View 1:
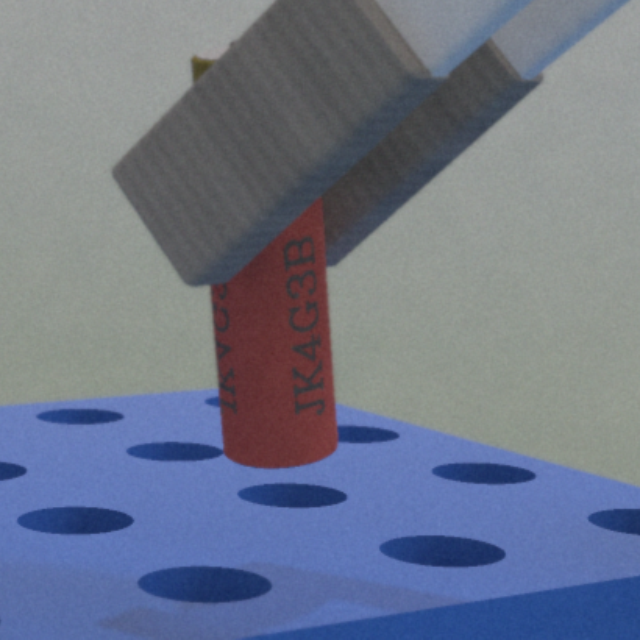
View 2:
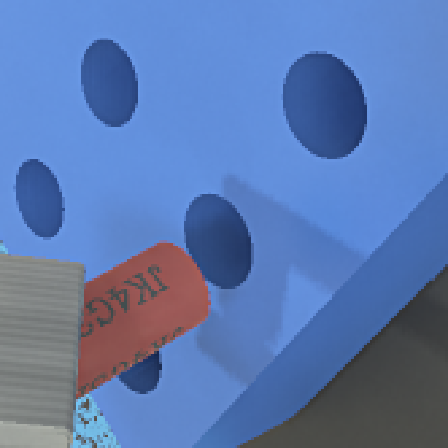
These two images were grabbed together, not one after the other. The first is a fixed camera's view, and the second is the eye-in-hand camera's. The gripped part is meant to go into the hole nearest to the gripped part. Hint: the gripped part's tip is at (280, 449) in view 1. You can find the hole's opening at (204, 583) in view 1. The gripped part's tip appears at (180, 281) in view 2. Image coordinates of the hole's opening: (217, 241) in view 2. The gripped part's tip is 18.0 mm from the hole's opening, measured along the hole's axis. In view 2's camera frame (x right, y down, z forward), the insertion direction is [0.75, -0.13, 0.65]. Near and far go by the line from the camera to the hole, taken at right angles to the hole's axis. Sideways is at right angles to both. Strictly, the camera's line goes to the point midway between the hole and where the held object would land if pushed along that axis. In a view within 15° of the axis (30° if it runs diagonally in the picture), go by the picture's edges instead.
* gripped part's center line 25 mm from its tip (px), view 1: (266, 256)
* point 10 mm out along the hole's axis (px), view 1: (205, 506)
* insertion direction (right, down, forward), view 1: [-0.01, 1.00, 0.09]
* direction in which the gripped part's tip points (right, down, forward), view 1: [0.09, 0.97, 0.24]
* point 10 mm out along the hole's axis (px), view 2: (176, 256)
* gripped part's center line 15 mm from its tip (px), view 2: (108, 323)
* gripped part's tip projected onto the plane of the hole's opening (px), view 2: (257, 252)
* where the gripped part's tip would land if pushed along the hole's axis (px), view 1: (278, 591)

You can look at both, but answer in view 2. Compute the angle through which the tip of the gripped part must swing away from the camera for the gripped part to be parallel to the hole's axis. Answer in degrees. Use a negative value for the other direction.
7

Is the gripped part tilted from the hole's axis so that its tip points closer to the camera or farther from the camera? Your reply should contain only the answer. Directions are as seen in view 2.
closer

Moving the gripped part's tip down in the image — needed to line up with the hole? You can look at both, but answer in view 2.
no

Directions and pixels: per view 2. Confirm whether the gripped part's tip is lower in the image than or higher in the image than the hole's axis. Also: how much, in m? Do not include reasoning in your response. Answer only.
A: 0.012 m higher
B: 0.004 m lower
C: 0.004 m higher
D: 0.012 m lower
B

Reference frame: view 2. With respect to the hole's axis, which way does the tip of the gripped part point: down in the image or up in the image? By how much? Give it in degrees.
up, 8°

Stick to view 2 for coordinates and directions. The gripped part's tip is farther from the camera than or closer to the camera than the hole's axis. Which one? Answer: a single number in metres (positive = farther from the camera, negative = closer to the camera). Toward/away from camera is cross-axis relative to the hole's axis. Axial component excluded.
-0.009

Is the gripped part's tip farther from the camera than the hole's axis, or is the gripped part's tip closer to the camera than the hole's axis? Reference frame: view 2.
closer

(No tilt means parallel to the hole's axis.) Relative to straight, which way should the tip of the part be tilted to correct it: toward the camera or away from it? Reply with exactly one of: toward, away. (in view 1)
toward

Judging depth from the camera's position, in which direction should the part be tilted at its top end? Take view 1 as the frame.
Away from the camera's position
